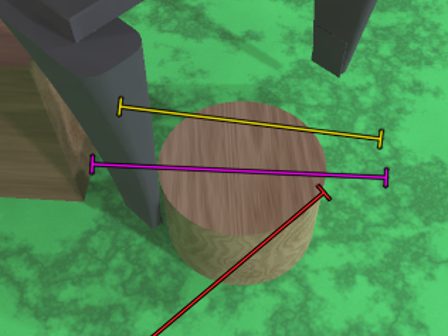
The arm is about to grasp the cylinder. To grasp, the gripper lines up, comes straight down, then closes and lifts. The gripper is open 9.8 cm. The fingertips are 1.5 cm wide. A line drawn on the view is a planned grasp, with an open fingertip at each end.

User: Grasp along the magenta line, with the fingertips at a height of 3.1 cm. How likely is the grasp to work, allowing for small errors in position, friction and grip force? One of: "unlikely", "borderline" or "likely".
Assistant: likely
